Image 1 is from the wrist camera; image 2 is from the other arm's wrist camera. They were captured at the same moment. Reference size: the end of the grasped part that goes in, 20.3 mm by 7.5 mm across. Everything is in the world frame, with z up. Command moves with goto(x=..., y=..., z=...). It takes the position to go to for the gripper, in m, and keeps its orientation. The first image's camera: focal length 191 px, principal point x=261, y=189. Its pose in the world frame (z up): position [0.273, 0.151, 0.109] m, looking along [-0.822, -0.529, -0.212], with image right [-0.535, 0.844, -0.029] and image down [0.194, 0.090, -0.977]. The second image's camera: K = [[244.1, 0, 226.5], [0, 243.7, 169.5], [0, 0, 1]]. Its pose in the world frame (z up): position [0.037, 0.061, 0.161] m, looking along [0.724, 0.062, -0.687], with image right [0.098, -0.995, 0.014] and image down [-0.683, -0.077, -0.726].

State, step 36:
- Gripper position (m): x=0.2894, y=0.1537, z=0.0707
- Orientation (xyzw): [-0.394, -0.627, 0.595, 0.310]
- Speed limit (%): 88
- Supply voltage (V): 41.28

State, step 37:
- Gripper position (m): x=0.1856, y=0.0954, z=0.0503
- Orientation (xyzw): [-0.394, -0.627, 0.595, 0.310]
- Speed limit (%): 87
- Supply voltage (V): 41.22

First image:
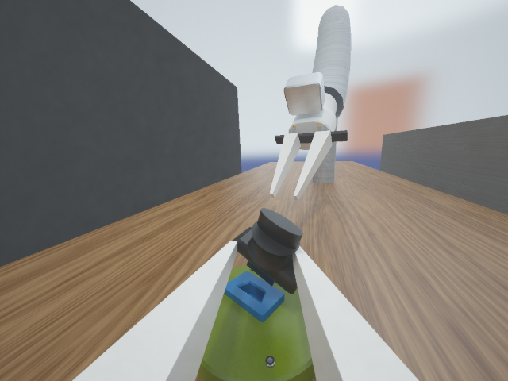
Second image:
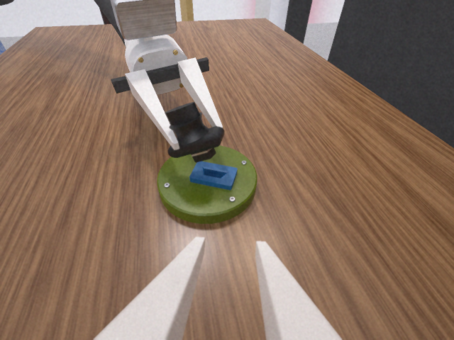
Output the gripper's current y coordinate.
0.0954

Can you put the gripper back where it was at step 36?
goto(x=0.2894, y=0.1537, z=0.0707)

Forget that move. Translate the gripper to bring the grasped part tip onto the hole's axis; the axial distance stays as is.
goto(x=0.1862, y=0.0880, z=0.0503)
